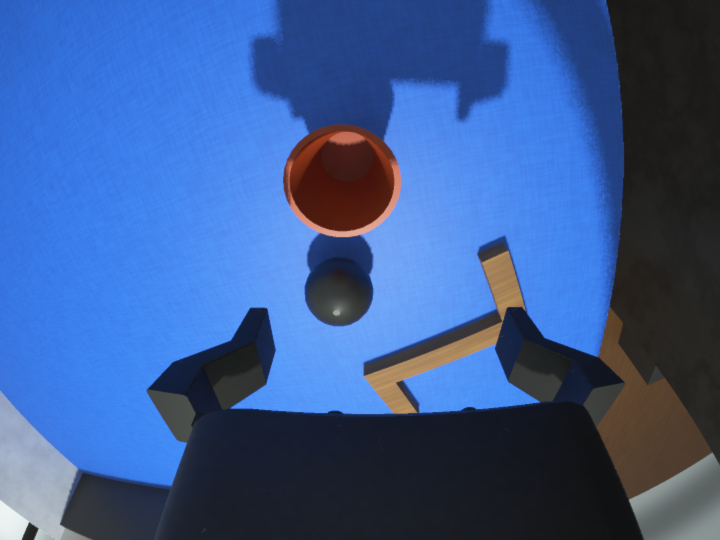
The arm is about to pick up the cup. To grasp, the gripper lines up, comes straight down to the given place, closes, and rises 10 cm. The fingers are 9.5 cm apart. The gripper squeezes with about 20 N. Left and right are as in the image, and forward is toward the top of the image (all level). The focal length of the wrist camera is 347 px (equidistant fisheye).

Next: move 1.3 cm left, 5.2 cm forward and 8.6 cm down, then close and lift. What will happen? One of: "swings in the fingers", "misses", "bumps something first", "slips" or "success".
success

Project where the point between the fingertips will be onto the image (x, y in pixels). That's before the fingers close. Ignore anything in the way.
[358, 155]

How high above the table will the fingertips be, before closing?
5.7 cm

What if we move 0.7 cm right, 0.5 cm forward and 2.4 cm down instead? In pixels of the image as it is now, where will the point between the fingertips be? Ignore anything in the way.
[401, 289]

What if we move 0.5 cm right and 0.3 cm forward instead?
[401, 326]

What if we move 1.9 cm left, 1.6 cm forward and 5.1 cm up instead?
[328, 411]

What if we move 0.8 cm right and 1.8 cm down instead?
[404, 306]

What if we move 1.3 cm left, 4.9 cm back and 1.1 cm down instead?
[357, 390]

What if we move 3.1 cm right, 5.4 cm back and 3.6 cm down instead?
[433, 361]

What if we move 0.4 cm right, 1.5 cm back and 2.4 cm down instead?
[392, 323]

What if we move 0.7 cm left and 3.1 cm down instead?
[369, 289]
